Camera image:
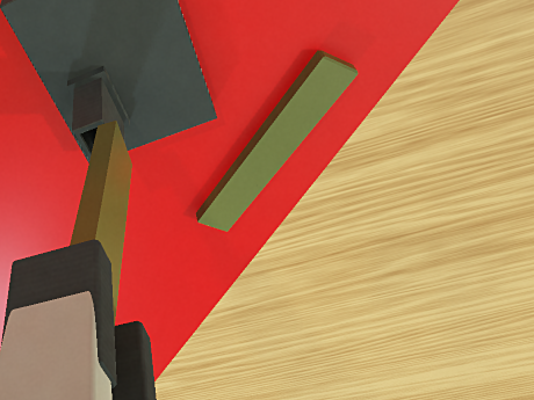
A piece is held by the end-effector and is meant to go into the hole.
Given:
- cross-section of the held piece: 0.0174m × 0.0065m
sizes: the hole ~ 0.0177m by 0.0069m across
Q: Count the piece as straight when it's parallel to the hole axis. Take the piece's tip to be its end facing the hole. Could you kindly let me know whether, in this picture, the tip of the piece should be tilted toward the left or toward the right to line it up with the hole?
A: The tip should be tilted toward the left.

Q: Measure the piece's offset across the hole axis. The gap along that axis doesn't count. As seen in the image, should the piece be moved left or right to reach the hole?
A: Left

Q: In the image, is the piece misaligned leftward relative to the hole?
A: No

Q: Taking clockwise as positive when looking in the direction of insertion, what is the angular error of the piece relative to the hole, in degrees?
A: 4°

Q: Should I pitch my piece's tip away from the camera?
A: No.

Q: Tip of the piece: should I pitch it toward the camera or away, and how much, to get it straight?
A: Toward, 7°

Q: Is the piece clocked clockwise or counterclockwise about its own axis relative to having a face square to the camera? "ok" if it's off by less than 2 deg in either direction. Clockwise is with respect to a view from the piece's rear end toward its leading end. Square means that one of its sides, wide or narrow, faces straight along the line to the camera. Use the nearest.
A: Counterclockwise

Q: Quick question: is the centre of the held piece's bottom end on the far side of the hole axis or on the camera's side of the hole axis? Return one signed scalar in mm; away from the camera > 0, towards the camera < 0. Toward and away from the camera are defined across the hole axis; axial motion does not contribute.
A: -5.5

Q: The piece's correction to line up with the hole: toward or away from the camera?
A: Away

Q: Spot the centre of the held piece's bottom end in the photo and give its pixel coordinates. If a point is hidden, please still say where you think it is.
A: (115, 144)

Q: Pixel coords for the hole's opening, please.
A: (100, 150)

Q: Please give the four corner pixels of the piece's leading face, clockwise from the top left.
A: (101, 125), (115, 122), (129, 161), (116, 165)

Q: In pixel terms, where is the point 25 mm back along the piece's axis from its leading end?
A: (109, 183)

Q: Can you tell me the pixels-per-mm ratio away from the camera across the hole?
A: 2.3

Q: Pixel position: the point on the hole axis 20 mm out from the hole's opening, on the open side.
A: (100, 186)

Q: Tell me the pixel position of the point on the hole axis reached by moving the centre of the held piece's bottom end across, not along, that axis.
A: (100, 157)

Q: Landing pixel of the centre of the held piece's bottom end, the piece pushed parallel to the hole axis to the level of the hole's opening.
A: (115, 136)
